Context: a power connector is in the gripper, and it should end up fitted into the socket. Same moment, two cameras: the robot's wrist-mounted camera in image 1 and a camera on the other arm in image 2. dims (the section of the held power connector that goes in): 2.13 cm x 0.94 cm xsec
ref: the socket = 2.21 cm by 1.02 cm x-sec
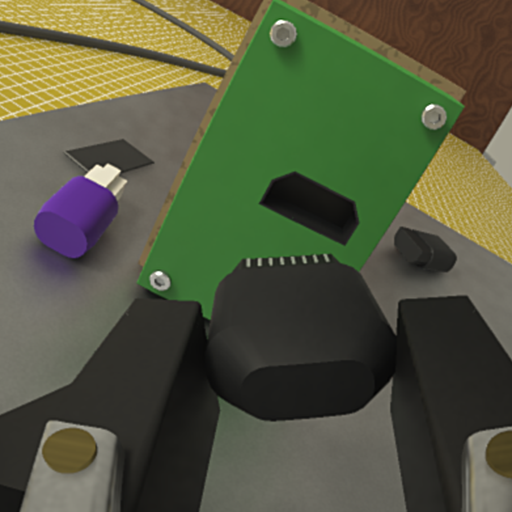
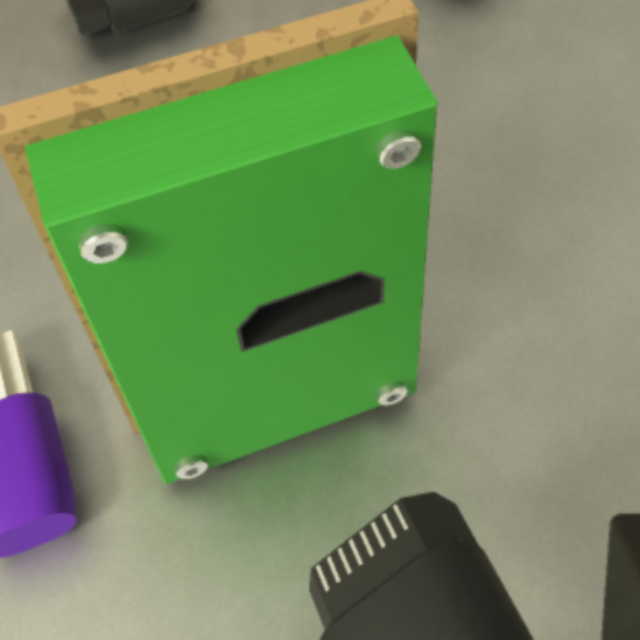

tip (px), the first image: (288, 281)
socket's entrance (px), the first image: (313, 206)
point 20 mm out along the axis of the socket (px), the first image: (313, 246)
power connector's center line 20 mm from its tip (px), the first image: (298, 337)
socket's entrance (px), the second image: (311, 308)
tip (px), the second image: (374, 541)
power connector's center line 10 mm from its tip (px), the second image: (406, 611)
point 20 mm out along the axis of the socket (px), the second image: (361, 425)
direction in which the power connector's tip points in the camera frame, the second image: [-0.36, -0.59, 0.72]
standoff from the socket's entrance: 3.5 cm
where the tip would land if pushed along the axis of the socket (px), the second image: (285, 320)
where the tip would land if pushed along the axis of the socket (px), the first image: (296, 201)
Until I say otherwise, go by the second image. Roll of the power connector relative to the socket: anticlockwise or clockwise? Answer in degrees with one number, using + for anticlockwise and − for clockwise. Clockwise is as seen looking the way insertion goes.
30
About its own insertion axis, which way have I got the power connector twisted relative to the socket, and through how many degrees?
Counterclockwise, through 30 degrees.
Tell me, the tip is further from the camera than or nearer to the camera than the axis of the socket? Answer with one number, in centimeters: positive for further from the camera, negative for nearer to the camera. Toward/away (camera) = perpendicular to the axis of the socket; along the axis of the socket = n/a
0.0
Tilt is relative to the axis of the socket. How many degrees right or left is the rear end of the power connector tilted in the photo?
3° right.
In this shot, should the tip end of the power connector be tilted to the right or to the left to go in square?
It should be tilted to the right.
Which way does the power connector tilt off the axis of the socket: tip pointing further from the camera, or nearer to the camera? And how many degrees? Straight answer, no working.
further, 11°
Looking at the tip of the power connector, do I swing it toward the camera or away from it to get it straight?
Toward
